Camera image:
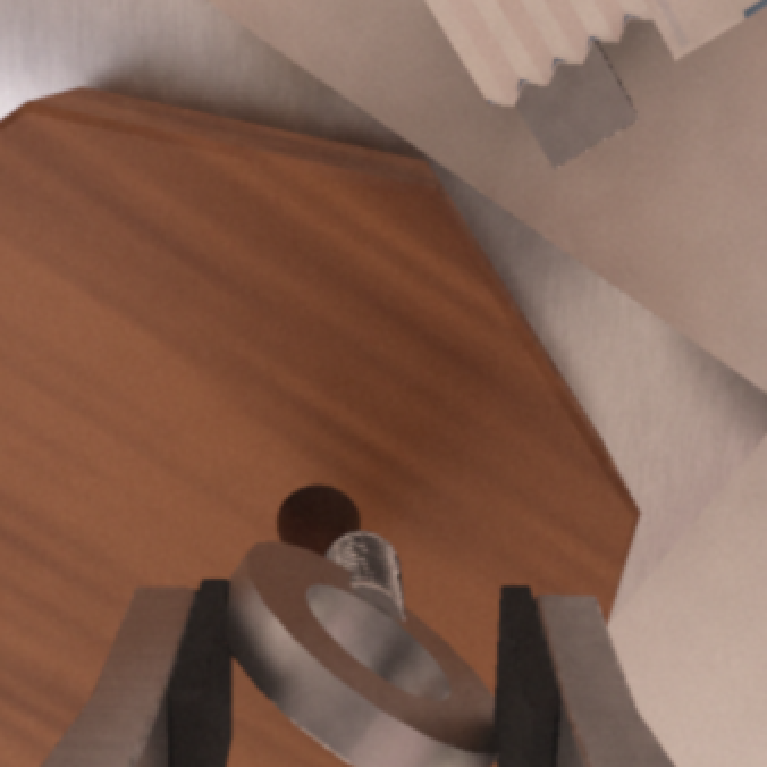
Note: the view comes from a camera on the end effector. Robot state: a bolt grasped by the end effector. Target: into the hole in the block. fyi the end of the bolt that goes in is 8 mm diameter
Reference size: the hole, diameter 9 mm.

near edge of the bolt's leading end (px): (364, 530)
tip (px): (361, 567)
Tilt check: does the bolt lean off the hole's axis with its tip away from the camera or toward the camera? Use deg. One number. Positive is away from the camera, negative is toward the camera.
7
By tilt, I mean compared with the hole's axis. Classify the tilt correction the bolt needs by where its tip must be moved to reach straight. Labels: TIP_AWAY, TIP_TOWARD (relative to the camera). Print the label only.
TIP_TOWARD
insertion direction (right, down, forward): [0.01, -0.27, 0.96]
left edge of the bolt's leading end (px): (324, 564)
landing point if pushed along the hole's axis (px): (362, 543)
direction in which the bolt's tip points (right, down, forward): [0.00, -0.15, 0.99]
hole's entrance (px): (318, 524)
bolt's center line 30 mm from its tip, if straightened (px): (357, 735)
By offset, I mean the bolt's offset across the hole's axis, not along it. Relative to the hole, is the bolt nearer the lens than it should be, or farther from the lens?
Farther
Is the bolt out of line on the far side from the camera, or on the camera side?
On the far side from the camera, 1.8 mm.
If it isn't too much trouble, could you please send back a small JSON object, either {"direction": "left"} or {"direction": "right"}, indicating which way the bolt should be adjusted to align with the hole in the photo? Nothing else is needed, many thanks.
{"direction": "left"}
